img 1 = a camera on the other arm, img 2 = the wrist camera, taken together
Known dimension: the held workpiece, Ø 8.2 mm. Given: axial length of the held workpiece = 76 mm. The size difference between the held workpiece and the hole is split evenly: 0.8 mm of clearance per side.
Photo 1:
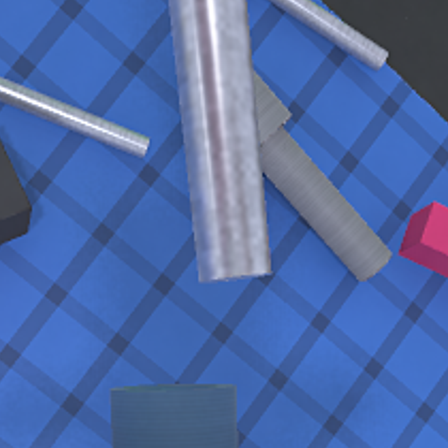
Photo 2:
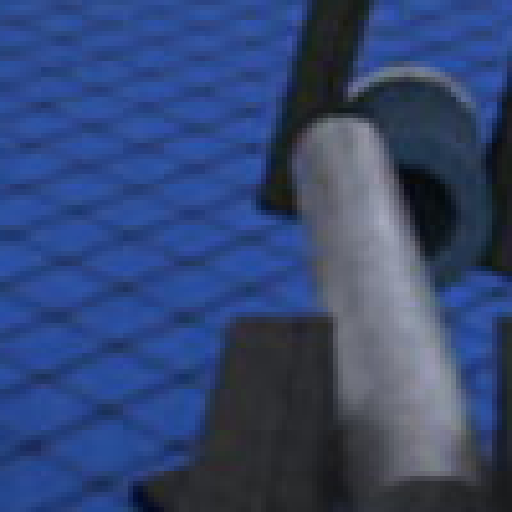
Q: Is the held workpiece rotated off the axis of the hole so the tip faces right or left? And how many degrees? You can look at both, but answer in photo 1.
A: Right, 5°
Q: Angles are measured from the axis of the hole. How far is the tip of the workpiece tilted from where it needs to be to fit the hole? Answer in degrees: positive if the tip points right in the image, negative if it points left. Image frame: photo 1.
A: +5°
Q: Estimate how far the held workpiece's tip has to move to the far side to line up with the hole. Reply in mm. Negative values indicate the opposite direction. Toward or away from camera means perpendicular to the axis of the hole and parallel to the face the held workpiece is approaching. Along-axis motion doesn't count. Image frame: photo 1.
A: 6.2
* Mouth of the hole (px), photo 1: x=173, y=387
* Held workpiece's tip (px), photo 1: x=235, y=278
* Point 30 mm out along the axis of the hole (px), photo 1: x=166, y=127
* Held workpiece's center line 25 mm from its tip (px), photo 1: x=211, y=37
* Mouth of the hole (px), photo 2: x=405, y=219
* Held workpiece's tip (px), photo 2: x=341, y=164
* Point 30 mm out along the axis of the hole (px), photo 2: x=403, y=321
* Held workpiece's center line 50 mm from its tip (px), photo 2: x=388, y=368
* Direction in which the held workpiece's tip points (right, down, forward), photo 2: [-0.10, -0.36, 0.93]
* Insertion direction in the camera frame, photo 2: [-0.01, -0.35, 0.94]
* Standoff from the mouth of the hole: 12.3 mm
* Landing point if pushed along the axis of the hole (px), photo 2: x=345, y=131
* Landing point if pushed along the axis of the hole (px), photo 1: x=236, y=388
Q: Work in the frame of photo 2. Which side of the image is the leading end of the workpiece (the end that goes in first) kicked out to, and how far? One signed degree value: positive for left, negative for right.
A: 5°
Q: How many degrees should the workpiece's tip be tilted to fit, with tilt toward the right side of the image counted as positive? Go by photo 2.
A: 5°
